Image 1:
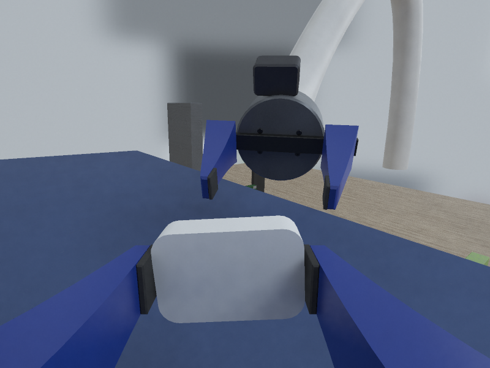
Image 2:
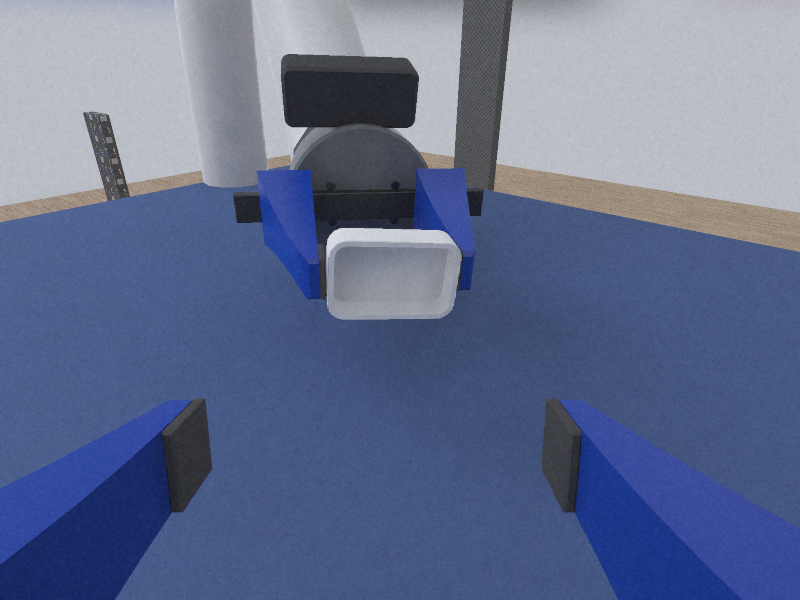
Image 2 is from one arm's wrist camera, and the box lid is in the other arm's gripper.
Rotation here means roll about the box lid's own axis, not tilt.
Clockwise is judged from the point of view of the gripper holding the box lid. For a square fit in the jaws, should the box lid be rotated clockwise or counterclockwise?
clockwise
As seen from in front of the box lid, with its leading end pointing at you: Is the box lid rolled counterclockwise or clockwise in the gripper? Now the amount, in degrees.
3° clockwise
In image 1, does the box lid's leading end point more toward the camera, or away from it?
away
